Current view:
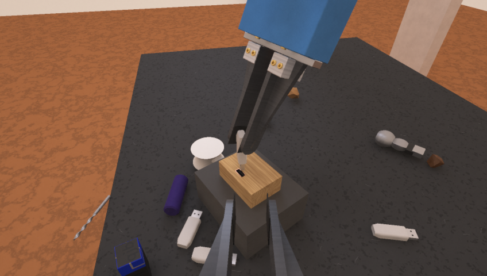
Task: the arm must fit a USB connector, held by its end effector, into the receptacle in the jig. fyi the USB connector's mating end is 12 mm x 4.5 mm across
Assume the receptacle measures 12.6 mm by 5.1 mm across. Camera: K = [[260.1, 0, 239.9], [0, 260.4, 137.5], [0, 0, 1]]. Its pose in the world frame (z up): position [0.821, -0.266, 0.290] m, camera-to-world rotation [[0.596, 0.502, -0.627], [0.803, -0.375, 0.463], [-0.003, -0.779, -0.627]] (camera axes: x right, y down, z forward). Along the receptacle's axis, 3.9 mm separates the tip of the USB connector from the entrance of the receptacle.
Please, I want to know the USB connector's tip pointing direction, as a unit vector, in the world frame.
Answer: [-0.03, 0.02, -1.00]
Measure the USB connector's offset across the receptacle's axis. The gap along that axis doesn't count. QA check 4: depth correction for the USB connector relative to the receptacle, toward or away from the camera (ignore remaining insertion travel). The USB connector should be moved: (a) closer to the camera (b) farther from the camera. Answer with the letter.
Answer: a
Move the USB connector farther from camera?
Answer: No
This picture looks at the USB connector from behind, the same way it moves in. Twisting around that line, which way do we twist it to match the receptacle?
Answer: Counterclockwise.
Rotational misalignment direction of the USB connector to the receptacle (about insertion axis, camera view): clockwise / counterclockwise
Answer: clockwise
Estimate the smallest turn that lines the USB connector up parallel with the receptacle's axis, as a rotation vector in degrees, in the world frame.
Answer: [-1, -2, 0]
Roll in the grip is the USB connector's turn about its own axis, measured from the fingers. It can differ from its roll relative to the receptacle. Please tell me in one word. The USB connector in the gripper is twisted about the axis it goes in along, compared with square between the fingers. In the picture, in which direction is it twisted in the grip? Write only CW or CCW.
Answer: CW
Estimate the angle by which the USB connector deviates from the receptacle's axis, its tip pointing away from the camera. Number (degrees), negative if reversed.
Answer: +2
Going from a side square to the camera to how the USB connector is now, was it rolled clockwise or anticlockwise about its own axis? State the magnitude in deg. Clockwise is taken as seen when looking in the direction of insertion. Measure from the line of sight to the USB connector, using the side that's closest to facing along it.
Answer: Unclear from this view: probably between 4 degrees clockwise and 26 degrees anticlockwise. A closer look or another angle would help.
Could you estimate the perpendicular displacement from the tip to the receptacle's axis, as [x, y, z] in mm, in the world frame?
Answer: [3.9, -4.8, 0.0]
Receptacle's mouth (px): (240, 172)
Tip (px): (241, 166)
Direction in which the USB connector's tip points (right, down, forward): [0.01, 0.76, 0.65]
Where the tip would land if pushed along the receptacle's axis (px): (241, 169)
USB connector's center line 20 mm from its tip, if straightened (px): (241, 153)
